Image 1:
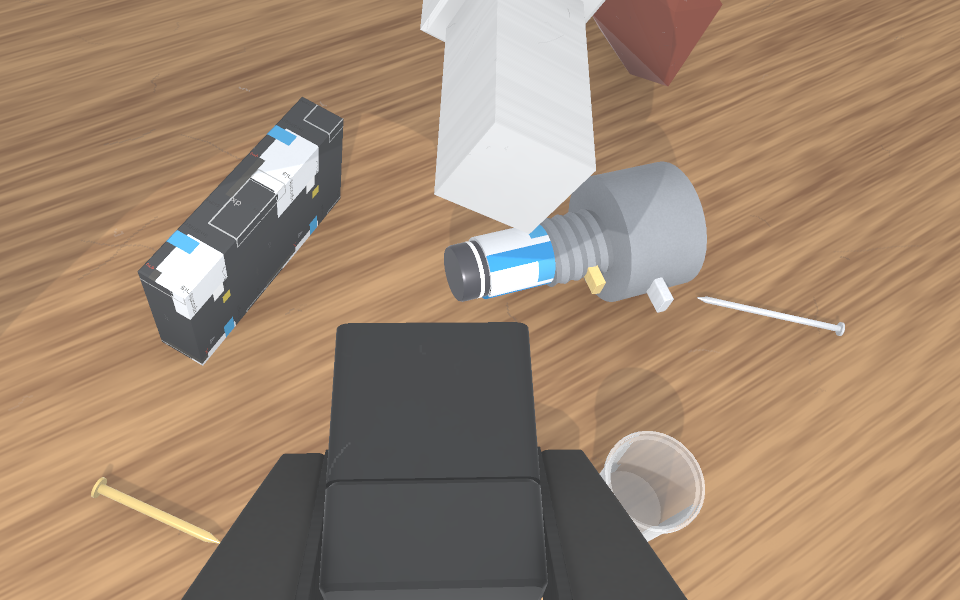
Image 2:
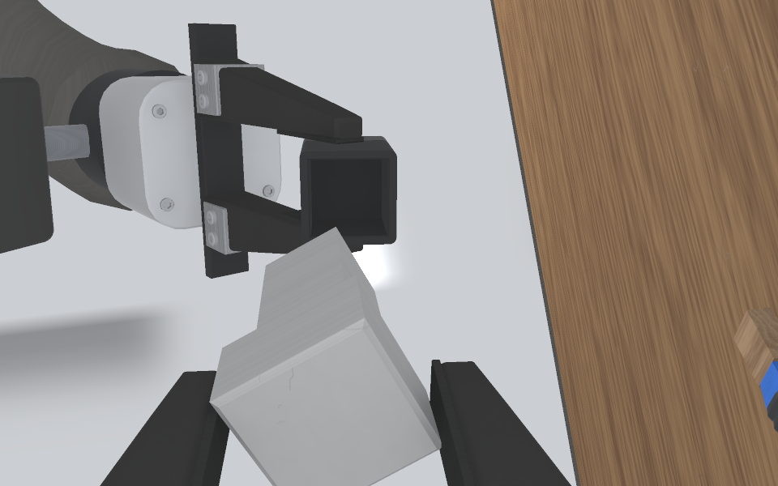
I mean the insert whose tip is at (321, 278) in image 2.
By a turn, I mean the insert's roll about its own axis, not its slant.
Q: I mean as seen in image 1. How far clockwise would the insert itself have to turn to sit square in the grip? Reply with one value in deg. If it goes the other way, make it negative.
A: -29
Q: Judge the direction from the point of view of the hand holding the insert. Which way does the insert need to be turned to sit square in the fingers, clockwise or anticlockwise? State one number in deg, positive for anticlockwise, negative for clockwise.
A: -29
